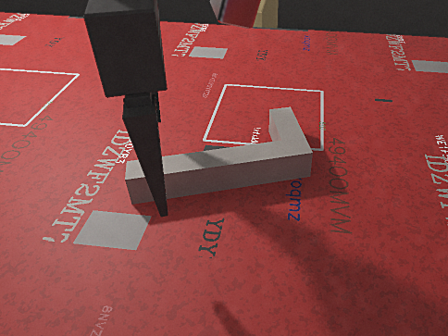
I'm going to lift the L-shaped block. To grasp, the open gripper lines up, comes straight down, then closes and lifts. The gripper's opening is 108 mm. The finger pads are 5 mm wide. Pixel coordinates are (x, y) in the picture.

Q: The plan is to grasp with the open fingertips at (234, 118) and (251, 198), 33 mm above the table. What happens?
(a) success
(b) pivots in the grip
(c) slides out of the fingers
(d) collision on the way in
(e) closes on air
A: e
